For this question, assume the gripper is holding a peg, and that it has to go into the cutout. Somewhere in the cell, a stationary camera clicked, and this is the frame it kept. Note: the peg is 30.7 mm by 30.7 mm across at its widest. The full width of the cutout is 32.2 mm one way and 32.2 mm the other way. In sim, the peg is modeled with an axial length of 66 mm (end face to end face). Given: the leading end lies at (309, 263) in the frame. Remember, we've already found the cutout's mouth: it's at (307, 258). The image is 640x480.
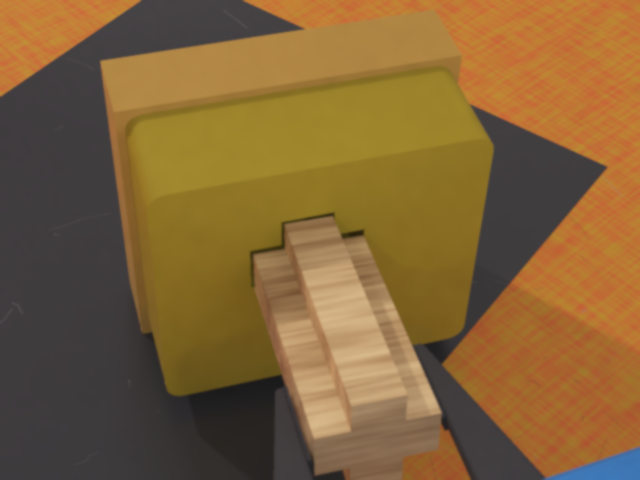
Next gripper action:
Swing the peg's back end 6° further from the camera, pivoting on its leading end. Then slide it straight in.
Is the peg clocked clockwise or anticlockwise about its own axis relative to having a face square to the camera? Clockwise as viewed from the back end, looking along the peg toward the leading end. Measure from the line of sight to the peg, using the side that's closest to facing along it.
Clockwise
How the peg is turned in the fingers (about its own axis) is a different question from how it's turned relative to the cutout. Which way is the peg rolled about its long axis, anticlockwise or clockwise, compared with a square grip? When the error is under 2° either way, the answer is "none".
Clockwise
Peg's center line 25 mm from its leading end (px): (332, 325)
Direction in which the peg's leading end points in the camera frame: [-0.25, -0.63, 0.73]
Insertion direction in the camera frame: [-0.28, -0.69, 0.66]
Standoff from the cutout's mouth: 2 mm
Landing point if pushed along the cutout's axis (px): (307, 258)
